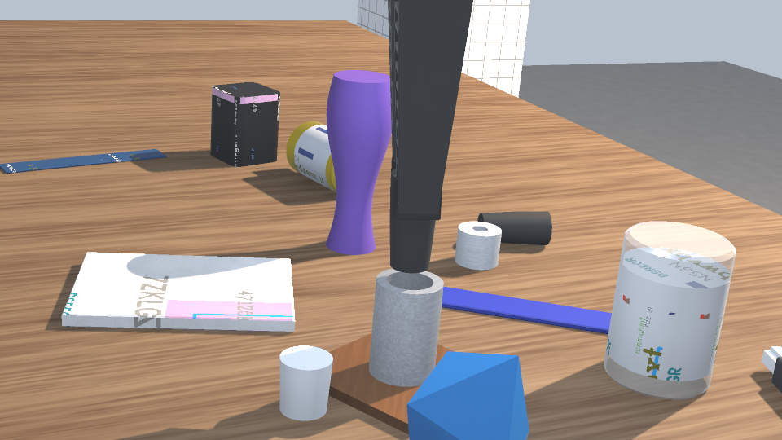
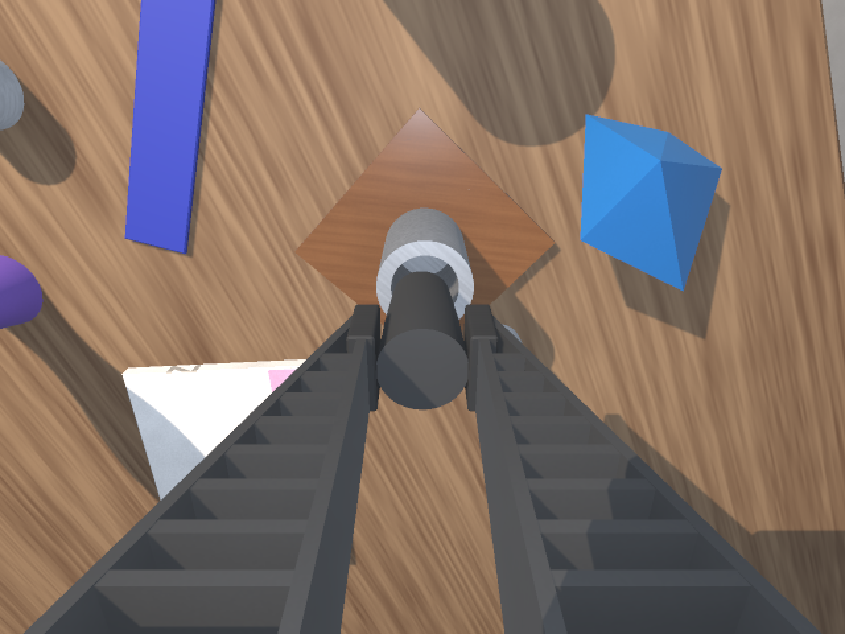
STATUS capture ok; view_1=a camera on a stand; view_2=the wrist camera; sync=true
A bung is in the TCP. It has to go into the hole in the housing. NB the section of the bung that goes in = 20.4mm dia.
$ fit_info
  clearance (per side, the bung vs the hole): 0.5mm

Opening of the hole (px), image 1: (410, 280)
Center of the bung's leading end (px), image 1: (409, 265)
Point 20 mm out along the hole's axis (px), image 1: (413, 239)
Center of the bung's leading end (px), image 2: (421, 298)
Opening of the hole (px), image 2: (425, 288)
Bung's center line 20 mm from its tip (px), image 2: (421, 327)
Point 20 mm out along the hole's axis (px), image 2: (425, 313)
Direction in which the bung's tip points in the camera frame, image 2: [-0.01, -0.42, 0.91]
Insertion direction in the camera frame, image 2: [0.00, -0.40, 0.92]
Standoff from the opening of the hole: 6.8 mm
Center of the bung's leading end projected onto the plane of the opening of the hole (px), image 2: (421, 290)
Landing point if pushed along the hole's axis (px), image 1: (408, 279)

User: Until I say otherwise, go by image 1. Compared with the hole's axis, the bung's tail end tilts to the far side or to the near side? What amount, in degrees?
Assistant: Near side, 1°

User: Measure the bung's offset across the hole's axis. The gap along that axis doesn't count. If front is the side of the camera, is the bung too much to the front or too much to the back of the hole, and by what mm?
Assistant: Too much to the back, 1.0 mm.

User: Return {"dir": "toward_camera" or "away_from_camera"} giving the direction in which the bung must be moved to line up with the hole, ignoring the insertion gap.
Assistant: {"dir": "toward_camera"}

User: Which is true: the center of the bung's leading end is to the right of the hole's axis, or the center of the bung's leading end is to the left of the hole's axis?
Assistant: Left

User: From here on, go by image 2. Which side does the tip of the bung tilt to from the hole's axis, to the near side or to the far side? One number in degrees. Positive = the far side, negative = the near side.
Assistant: -1
